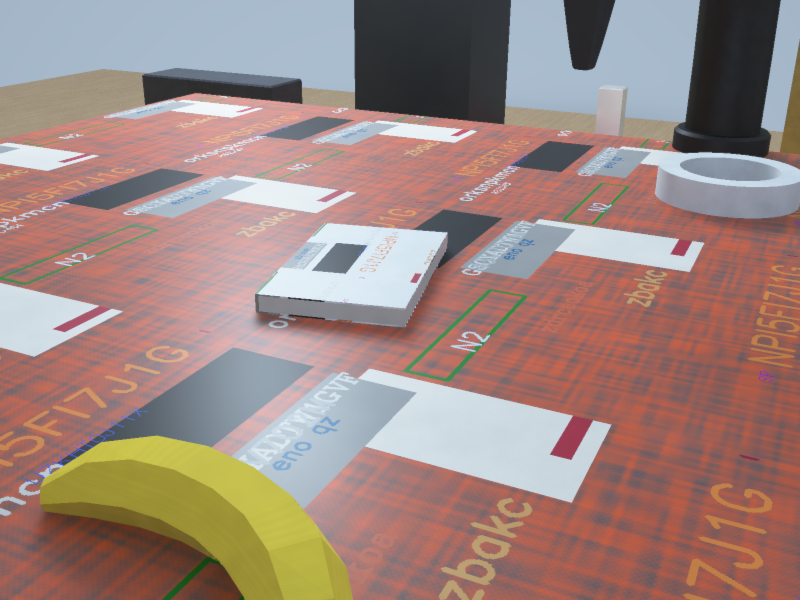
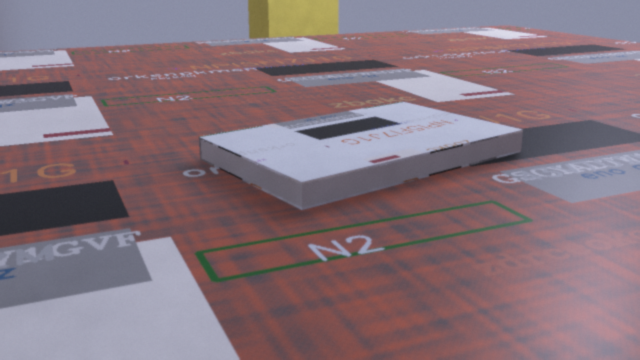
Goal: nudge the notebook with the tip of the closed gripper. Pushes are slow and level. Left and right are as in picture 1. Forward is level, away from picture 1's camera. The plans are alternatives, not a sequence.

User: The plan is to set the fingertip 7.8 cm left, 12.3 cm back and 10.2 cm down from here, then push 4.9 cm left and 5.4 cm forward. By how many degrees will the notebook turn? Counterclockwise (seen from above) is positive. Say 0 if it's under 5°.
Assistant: 26

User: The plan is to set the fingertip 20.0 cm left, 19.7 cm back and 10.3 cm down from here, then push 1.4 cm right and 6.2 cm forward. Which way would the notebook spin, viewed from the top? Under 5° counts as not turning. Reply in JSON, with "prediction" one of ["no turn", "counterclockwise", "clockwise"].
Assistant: {"prediction": "clockwise"}

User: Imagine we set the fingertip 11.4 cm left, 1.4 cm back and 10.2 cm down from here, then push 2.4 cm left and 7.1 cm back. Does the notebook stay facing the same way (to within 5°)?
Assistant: Yes
